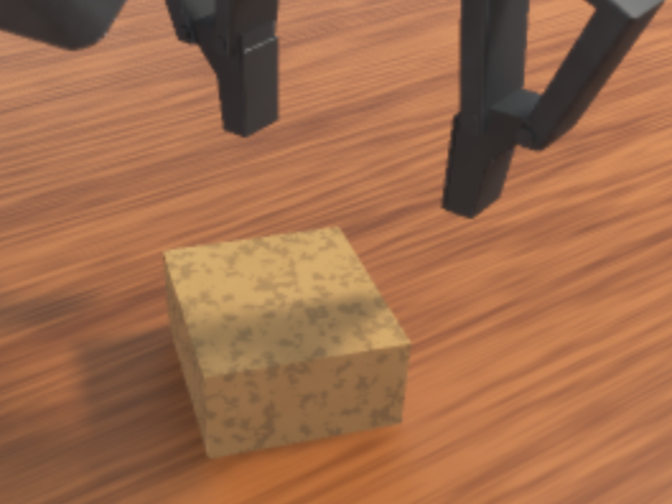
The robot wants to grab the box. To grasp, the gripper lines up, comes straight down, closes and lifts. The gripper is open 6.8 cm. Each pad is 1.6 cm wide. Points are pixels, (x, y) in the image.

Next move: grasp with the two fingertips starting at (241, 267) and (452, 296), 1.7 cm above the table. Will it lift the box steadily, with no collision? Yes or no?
No
